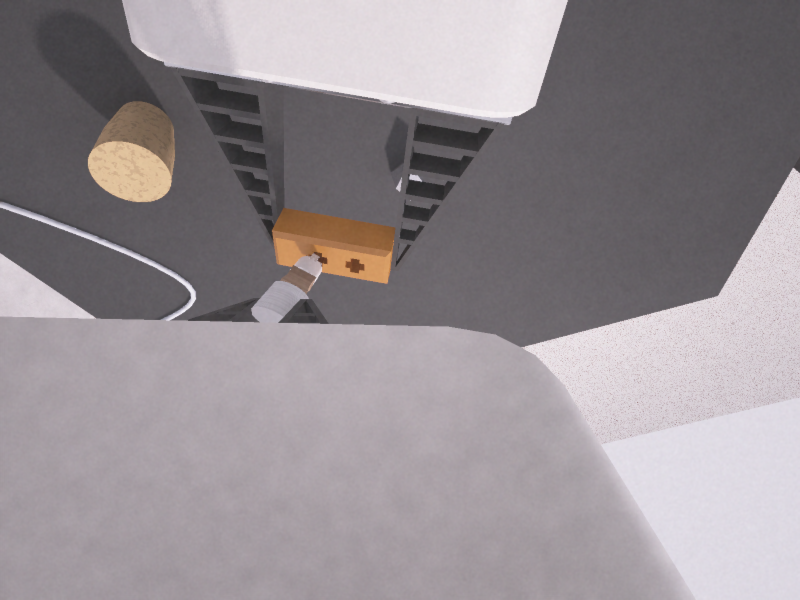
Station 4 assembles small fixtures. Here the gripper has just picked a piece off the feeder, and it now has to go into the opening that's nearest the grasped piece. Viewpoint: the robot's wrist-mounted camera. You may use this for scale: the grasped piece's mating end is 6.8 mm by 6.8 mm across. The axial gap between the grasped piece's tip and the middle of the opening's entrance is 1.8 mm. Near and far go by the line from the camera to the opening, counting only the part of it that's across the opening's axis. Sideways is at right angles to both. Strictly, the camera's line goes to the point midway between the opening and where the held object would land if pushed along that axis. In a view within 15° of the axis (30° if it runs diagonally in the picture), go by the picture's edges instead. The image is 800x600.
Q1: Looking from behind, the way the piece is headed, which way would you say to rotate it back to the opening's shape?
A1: Counterclockwise.

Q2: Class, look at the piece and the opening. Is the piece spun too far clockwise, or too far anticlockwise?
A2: clockwise

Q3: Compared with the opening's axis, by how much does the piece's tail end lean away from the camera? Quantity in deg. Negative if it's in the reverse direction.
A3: -28

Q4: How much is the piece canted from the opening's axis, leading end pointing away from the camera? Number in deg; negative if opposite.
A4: 28

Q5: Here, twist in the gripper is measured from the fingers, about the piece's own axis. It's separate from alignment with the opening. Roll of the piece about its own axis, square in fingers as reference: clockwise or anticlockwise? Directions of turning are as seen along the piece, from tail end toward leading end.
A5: Clockwise
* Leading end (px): x=312, y=261
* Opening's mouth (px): x=317, y=259
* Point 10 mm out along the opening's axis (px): x=310, y=277
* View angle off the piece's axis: 20°
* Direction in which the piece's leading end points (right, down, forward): [0.02, -0.35, 0.94]
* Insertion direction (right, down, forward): [0.14, -0.74, 0.66]
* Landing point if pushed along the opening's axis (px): x=314, y=258
